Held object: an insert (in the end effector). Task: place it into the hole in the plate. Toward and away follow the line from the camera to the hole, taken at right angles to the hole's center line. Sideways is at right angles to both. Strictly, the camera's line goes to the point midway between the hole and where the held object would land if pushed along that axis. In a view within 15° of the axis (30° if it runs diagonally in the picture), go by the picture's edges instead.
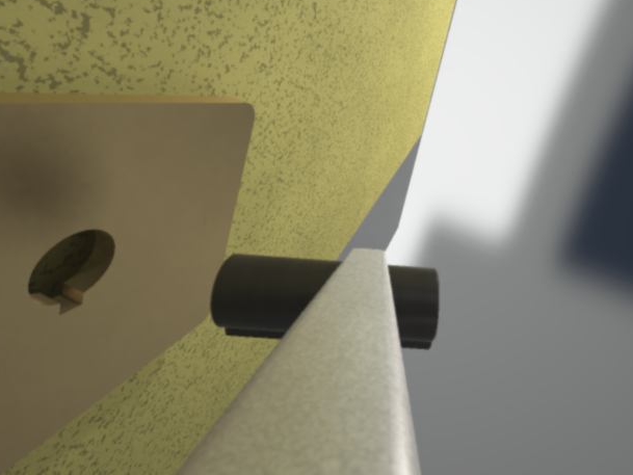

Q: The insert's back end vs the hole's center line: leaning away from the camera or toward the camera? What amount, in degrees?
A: away, 1 degree

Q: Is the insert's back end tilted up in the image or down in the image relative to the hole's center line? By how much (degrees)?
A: up, 19 degrees

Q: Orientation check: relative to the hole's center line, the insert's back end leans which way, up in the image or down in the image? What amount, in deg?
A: up, 19 degrees

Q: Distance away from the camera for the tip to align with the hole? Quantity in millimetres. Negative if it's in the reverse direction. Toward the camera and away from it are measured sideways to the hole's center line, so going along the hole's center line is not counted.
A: -10.6

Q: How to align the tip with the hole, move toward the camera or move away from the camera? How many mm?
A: toward, 10.6 mm

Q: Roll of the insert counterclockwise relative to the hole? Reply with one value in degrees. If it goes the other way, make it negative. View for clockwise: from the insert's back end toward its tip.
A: 0

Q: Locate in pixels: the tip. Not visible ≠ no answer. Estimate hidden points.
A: [226, 289]

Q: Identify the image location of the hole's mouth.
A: [75, 266]

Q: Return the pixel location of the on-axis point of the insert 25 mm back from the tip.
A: [326, 296]

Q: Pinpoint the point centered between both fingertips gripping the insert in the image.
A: [366, 291]

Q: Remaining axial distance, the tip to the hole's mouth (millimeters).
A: 28.9 mm

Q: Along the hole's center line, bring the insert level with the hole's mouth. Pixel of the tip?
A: [134, 245]
